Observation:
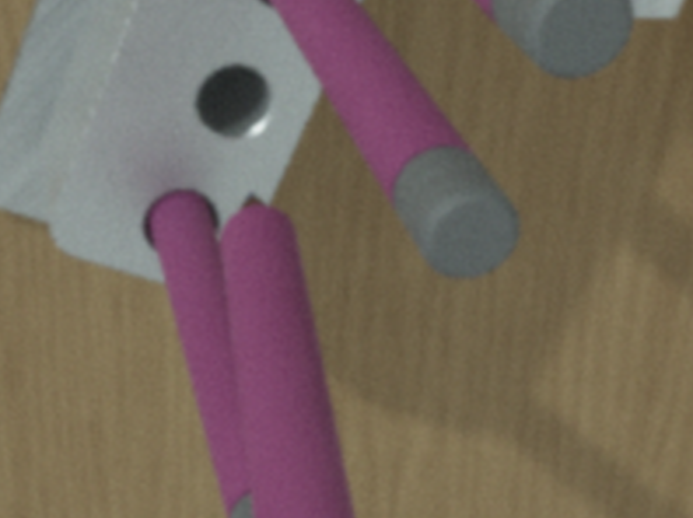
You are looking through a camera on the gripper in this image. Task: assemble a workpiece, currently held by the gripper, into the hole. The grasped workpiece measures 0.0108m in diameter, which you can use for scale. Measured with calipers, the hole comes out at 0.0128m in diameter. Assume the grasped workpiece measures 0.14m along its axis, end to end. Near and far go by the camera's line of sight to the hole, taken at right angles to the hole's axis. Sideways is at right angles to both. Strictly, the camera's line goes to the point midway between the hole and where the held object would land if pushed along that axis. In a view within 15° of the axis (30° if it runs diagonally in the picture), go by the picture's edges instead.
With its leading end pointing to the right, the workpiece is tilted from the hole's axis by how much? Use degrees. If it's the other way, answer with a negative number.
6
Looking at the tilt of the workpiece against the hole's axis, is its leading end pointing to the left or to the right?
Right
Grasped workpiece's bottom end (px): [251, 195]
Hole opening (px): [233, 102]
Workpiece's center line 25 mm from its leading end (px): [264, 274]
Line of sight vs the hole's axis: 22°
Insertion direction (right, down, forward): [0.00, -0.49, 0.87]
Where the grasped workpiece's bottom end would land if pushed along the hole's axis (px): [214, 107]
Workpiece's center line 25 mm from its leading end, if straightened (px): [280, 267]
